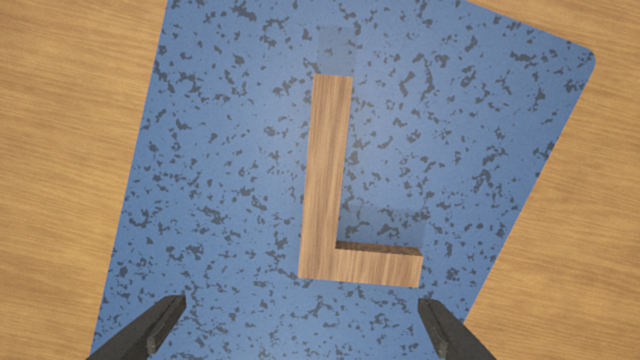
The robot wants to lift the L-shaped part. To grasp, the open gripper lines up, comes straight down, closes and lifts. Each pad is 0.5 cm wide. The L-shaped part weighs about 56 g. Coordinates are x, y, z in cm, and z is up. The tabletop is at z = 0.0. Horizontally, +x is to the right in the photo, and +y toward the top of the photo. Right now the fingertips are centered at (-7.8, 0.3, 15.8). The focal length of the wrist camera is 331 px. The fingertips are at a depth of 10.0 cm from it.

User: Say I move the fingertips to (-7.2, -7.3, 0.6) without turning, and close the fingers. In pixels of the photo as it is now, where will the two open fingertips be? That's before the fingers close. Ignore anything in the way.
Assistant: (279, 274) and (366, 275)

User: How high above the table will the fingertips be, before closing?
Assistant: 0.6 cm

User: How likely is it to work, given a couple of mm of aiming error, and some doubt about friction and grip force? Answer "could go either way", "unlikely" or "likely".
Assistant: unlikely

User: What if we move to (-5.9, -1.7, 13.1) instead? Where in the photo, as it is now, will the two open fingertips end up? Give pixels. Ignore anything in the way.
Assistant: (266, 304) and (443, 306)

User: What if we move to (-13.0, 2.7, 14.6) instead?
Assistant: (35, 212) and (251, 215)

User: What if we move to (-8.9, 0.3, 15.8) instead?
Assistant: (149, 300) and (379, 303)

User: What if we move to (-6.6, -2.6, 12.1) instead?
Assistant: (254, 309) and (416, 311)
